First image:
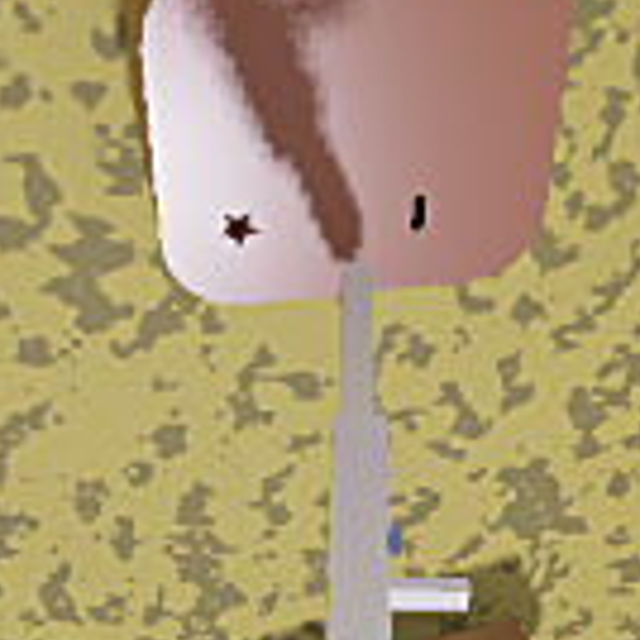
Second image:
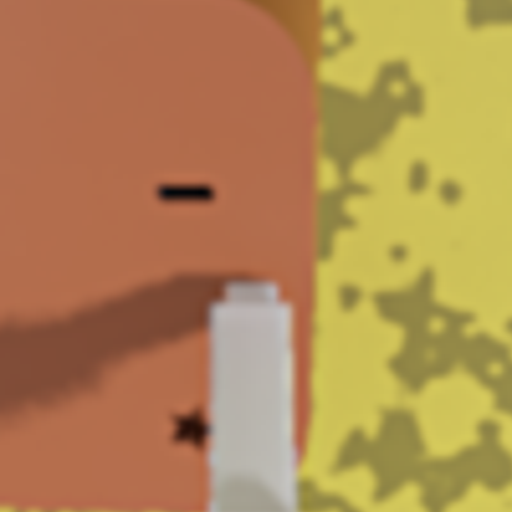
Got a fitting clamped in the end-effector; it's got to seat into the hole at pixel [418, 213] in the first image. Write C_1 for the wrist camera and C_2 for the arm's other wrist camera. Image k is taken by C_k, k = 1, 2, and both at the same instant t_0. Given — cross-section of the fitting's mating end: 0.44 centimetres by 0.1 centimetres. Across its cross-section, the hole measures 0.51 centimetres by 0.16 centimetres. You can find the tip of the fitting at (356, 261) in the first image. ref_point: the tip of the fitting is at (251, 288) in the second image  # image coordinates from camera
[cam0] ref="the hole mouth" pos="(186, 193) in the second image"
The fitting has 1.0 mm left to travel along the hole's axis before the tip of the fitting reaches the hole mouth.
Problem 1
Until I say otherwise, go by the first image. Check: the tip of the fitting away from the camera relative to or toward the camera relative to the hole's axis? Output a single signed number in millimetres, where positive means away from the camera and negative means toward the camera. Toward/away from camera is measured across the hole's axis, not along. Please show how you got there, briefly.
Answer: The first image: leading end at (356, 261), hole at (418, 213)
The second image: leading end at (251, 288), hole at (186, 193)
Let g be the gap along the axis, d the offset away from the first image's camera, and s the offset to the right in the first image
s ≈ -9.3 mm
In the first image it looks 2.3 mm out along the axis: 0.59 g + 0.81 d + 0.03 s = 2.3
In the second image it looks 6.6 mm out along the axis: 0.41 g - 0.46 d - 0.79 s = 6.6
Solving: g = 1.0 mm, d = 2.5 mm
So: 2.5
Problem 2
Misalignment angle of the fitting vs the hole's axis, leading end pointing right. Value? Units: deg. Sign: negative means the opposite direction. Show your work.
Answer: Leading end at (356, 261)
50 mm back along its center line: (358, 569)
If it were straight, that would be at (455, 547)
The difference has a component of 98.9 px left
At about 9.56 px/mm, that's 98.9 / 9.56 = 10.3 mm
Its rear end leans asin(10.3 / 50) = 12° that way, so its leading end points right
So: 12
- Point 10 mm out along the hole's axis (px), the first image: (437, 261)
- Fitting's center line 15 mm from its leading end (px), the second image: (252, 405)
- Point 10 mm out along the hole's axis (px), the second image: (177, 246)
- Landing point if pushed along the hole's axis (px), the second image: (251, 283)
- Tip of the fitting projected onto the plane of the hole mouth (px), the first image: (355, 257)
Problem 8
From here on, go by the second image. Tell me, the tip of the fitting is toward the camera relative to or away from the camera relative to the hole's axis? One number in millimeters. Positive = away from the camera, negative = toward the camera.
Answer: 7.1
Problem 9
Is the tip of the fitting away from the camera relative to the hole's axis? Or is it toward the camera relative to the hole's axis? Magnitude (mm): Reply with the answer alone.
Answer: 7.1 mm away
